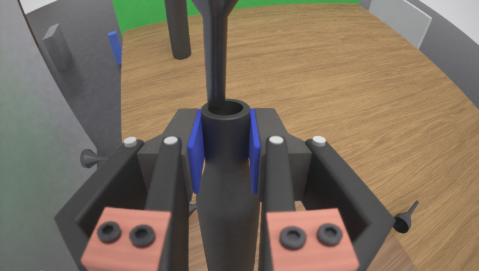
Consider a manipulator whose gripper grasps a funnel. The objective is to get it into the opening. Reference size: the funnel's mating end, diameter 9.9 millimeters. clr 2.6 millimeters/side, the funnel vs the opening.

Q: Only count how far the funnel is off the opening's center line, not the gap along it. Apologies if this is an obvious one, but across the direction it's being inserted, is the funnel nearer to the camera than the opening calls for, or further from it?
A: further
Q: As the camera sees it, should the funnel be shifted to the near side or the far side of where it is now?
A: the near side
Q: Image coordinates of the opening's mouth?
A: (225, 107)
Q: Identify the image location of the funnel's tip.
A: (216, 103)
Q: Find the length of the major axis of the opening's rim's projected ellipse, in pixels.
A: 35 px
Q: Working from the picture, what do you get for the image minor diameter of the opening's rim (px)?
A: 15 px
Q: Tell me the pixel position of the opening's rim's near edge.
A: (226, 115)
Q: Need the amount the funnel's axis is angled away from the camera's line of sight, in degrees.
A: 67.2°
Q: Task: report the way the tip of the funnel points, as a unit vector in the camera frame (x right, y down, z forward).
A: [-0.02, 0.86, 0.50]
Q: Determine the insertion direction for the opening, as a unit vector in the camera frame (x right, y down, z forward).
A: [-0.01, 0.86, 0.51]
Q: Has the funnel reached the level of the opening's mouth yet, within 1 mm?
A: Yes
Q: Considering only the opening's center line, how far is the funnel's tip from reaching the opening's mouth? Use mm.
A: 0 mm
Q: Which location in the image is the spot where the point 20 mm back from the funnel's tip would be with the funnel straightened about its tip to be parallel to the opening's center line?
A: (214, 58)
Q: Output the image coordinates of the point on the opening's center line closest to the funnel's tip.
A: (225, 107)
